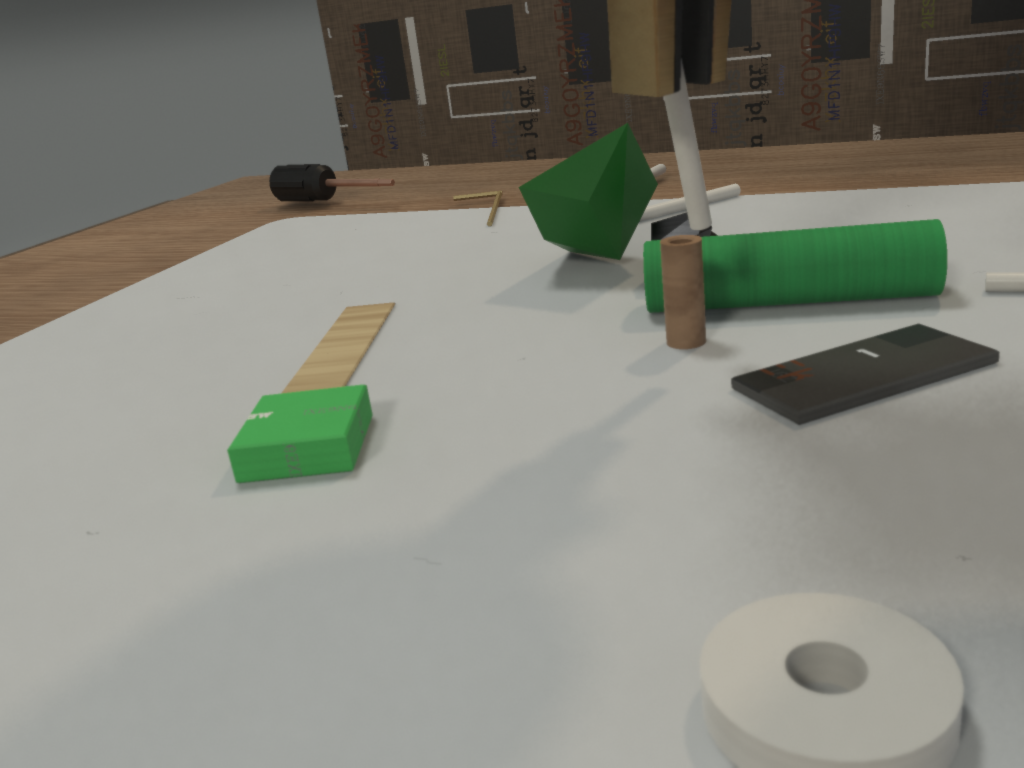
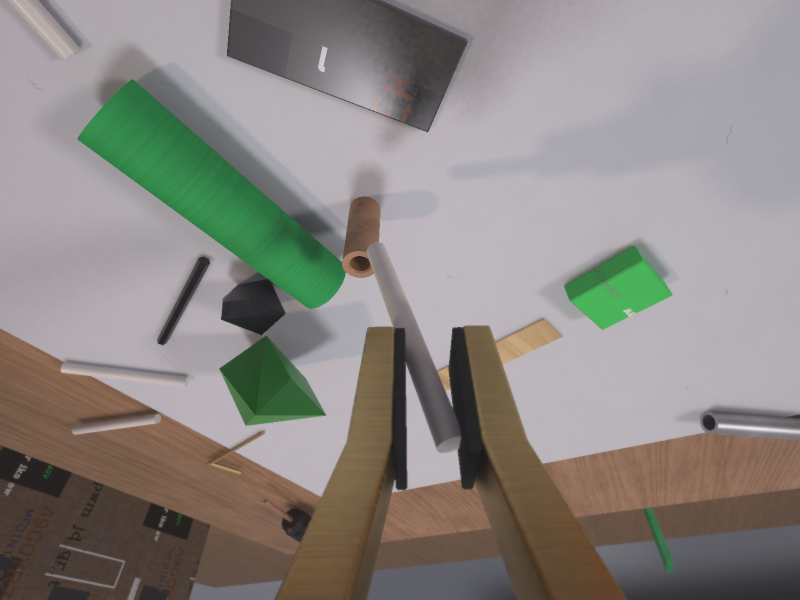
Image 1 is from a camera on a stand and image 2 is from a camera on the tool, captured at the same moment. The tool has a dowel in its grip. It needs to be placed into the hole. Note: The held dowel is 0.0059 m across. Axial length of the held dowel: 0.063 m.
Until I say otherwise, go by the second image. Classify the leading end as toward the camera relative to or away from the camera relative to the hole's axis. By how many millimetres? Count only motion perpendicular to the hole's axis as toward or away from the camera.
toward, 12.6 mm

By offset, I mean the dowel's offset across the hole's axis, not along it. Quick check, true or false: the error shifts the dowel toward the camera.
True

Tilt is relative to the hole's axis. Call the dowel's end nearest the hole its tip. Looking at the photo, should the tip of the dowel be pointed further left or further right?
It should be pointed further right.

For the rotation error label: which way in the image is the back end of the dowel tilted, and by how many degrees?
Right, 15°

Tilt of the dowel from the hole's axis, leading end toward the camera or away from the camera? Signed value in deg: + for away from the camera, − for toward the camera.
4
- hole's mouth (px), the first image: [680, 240]
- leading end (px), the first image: [701, 224]
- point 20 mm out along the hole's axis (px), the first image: [677, 170]
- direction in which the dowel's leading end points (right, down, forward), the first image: [0.28, 0.79, 0.55]
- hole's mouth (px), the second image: [360, 264]
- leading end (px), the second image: [376, 250]
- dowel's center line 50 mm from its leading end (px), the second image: [429, 388]
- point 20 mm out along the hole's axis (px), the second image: [355, 310]
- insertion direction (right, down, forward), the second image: [0.00, -0.72, 0.69]
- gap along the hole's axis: 7.0 mm
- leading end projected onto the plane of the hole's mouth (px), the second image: [377, 235]
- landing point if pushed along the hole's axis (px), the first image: [702, 249]

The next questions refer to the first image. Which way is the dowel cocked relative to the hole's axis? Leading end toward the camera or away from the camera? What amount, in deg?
away, 13°

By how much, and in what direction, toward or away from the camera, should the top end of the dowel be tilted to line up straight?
13° away from the camera
